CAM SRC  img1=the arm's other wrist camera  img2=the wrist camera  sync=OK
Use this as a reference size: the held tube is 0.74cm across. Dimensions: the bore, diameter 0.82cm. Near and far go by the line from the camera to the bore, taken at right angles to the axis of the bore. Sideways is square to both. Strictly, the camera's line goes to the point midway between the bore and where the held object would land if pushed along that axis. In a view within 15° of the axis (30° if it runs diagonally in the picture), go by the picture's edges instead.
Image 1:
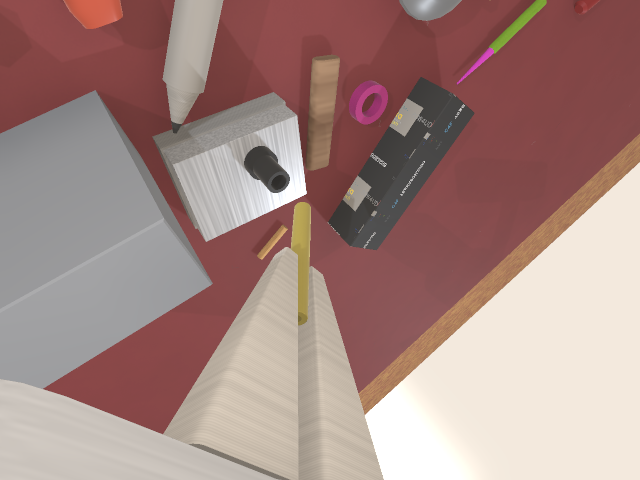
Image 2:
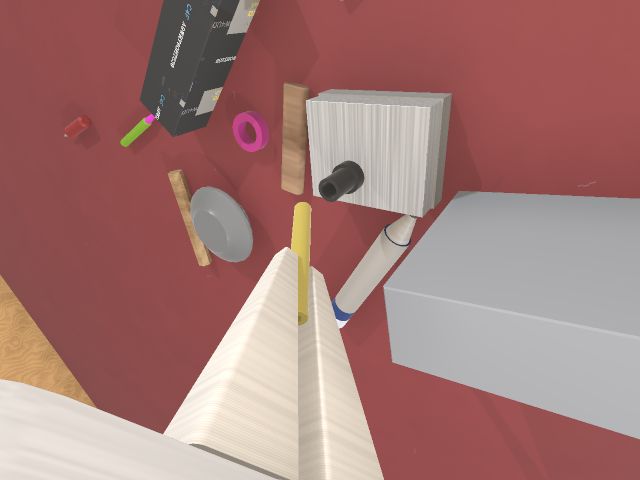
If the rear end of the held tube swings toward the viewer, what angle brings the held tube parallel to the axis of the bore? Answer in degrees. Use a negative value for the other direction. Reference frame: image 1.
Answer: -24
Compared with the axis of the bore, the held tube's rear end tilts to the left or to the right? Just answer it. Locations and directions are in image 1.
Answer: left
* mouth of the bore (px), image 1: (278, 182)
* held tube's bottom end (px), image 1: (302, 208)
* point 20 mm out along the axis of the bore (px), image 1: (300, 206)
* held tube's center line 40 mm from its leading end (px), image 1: (298, 272)
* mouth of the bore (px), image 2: (328, 190)
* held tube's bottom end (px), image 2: (302, 208)
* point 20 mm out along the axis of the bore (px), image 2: (305, 206)
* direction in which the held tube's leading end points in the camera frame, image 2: [0.00, -0.63, 0.77]
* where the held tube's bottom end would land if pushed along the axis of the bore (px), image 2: (329, 190)
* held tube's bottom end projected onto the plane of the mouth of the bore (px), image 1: (278, 182)
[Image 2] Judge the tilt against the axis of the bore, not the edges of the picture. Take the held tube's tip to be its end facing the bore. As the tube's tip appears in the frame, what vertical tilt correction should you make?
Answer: Tip tilted down
